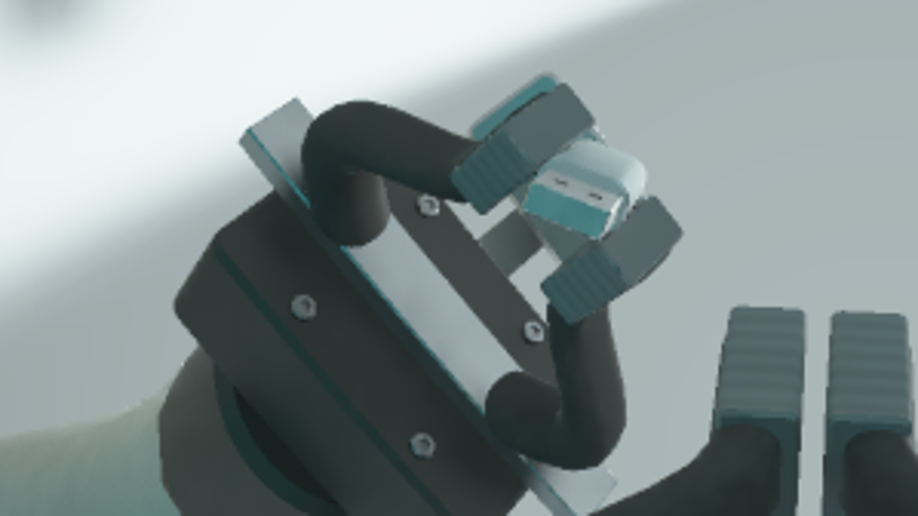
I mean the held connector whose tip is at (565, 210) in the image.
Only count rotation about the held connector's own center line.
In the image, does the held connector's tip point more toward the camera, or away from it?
Toward
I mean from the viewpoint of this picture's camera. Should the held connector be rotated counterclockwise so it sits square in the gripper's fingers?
No
